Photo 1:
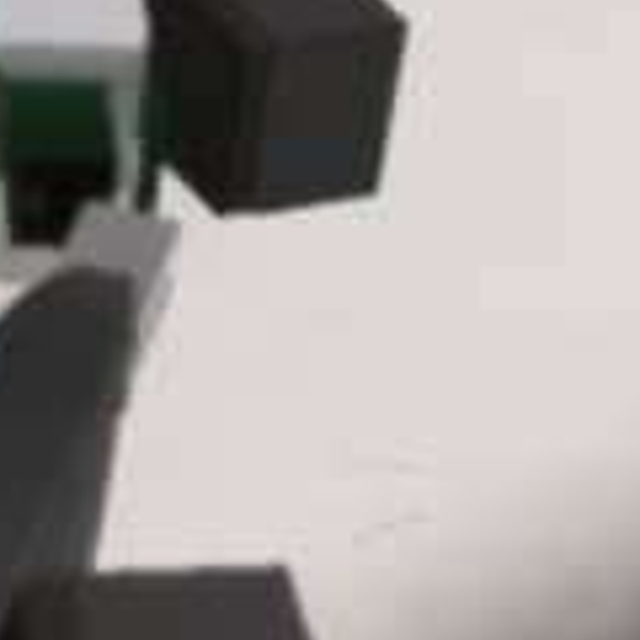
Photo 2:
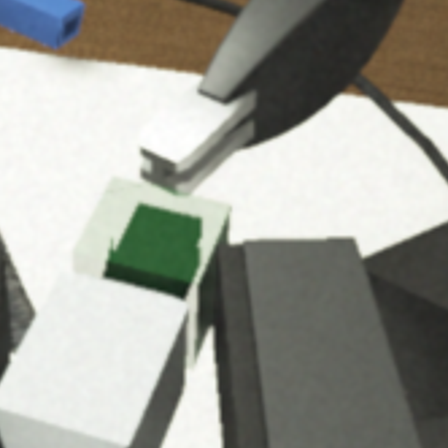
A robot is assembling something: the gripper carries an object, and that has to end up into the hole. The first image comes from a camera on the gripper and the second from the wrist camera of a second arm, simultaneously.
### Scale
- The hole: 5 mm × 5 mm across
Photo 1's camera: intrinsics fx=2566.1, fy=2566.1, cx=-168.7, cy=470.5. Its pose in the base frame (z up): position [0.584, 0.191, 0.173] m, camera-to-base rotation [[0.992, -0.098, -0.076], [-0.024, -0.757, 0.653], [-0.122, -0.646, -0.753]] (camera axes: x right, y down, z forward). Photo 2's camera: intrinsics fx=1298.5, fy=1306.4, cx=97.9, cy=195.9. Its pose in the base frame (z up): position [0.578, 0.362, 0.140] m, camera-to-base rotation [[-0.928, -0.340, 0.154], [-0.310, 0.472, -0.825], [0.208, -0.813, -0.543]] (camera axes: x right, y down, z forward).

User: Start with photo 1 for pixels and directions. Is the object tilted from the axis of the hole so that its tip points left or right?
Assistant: right
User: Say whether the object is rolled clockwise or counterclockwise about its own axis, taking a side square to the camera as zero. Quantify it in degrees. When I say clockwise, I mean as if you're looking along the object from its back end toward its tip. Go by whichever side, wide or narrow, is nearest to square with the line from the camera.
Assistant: 13° counterclockwise
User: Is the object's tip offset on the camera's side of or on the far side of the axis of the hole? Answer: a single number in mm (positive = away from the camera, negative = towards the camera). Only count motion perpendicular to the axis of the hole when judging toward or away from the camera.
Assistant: -0.4
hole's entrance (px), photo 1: (64,205)
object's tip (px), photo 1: (133,244)
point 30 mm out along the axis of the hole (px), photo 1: (116,588)
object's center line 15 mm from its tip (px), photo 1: (55,418)
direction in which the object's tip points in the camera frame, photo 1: [0.31, -0.56, 0.77]
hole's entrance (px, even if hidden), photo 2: (170,233)
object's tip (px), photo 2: (157,170)
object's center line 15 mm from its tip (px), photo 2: (263,75)
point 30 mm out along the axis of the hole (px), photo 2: (274,10)
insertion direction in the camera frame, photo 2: [-0.35, 0.65, -0.67]
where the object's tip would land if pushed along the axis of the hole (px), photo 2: (135,215)
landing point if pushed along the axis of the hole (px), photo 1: (123,188)
